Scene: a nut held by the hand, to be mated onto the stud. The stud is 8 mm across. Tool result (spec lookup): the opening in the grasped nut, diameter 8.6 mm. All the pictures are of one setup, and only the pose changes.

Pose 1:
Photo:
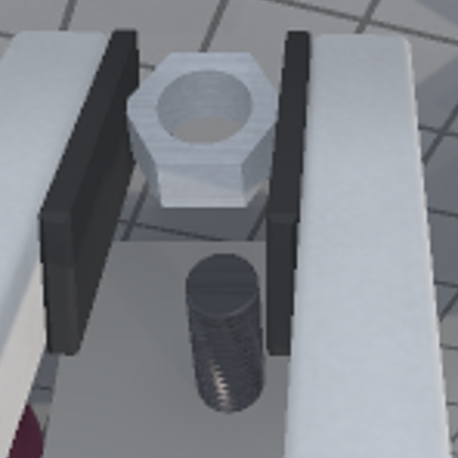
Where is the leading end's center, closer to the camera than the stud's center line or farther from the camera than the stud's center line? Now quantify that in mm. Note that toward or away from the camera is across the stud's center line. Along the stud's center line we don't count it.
0.0 mm

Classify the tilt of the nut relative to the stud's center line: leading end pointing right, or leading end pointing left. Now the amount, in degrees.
0°
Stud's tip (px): [221, 283]

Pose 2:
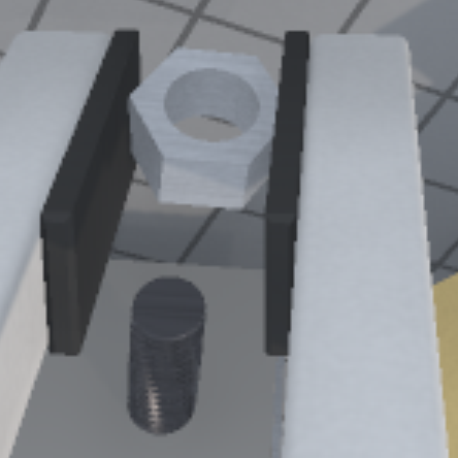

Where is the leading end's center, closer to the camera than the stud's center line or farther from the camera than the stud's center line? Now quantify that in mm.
Farther, 0.4 mm

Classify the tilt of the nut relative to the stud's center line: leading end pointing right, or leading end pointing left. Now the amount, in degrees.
Left, 2°
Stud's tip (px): [168, 306]

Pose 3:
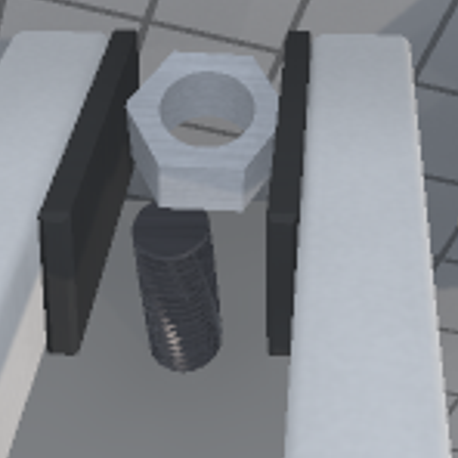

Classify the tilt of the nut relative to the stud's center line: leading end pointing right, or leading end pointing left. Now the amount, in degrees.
Left, 4°
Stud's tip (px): [170, 225]

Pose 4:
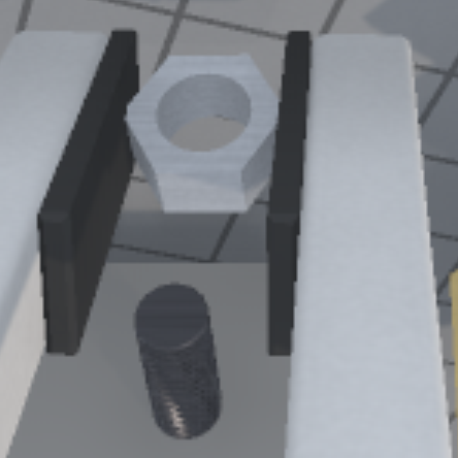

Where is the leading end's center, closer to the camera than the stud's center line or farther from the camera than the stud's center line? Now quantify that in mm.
Farther, 2.3 mm

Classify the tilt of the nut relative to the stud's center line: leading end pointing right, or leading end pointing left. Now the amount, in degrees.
Right, 2°
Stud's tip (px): [171, 315]

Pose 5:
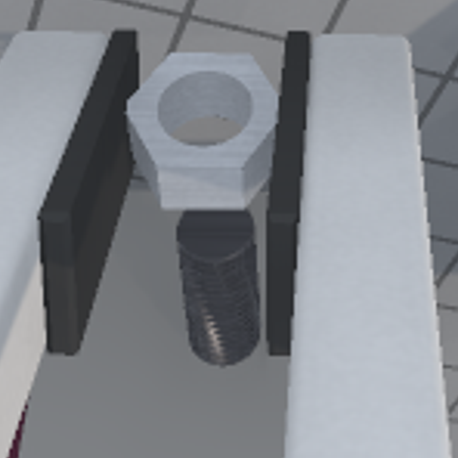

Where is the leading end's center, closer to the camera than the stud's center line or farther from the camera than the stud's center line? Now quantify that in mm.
Farther, 0.3 mm

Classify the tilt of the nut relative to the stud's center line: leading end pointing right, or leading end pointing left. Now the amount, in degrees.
0°
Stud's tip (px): [215, 227]

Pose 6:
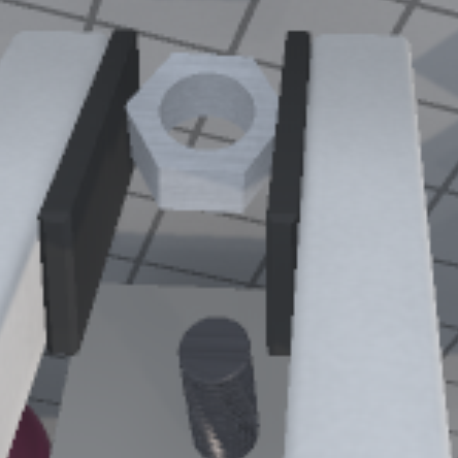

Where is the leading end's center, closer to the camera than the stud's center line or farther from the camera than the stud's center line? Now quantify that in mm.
Farther, 3.7 mm

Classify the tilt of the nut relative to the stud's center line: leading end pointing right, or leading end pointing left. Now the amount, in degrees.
Left, 5°
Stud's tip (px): [214, 348]

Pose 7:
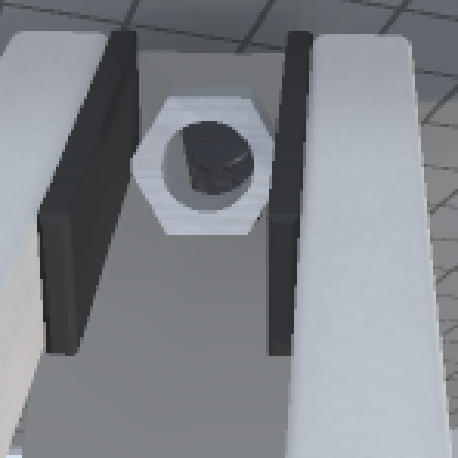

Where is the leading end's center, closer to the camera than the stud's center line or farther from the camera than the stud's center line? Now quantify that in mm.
Closer, 3.7 mm

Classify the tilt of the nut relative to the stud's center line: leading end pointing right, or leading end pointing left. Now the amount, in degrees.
Right, 6°
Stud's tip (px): [219, 130]

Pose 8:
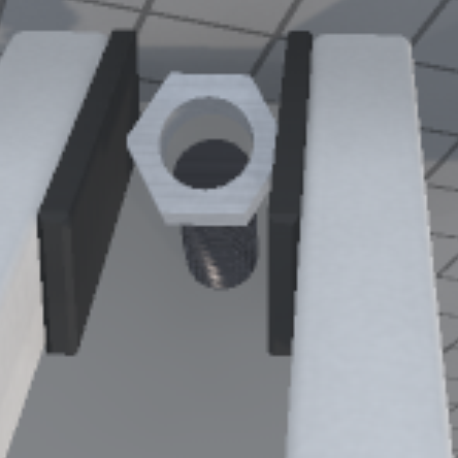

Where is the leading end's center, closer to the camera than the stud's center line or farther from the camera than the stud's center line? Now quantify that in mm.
Farther, 0.1 mm
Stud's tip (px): [212, 173]
